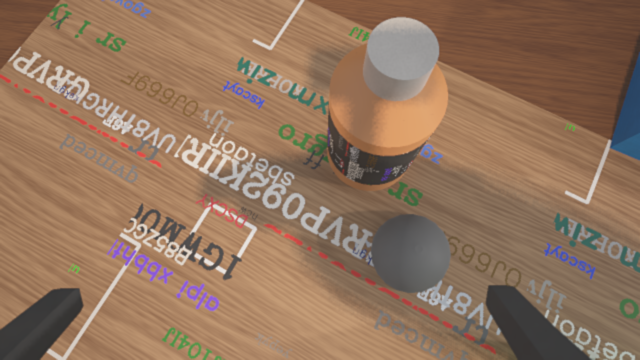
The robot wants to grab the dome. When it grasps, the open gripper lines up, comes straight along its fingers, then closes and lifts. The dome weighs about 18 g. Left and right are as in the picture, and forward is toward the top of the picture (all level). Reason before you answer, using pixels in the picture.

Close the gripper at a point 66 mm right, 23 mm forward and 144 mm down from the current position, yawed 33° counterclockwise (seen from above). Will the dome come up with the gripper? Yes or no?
Open fingertips: (348, 299) and (479, 209)
Their height above the table: 9 mm
Way in: clear.
The fingers overlap it by 16 mm from their tips.
Width at the pads: 45 mm
Once gripped, the pads press on it about 25° from head-on.
Weight: about 18 g
Center of mass: (412, 251)
The pads can hold that.
Answer: Yes
